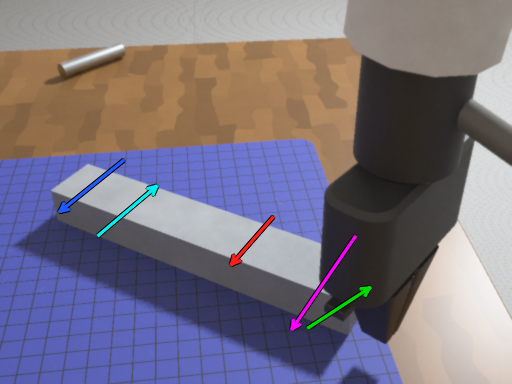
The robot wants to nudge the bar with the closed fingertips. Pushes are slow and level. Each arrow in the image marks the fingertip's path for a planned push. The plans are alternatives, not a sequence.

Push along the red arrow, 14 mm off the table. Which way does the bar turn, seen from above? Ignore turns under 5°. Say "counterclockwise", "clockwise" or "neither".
clockwise

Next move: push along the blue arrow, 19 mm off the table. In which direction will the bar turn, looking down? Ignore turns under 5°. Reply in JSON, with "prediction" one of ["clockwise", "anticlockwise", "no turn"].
{"prediction": "anticlockwise"}

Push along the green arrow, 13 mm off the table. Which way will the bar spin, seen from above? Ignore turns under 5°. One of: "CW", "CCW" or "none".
CCW
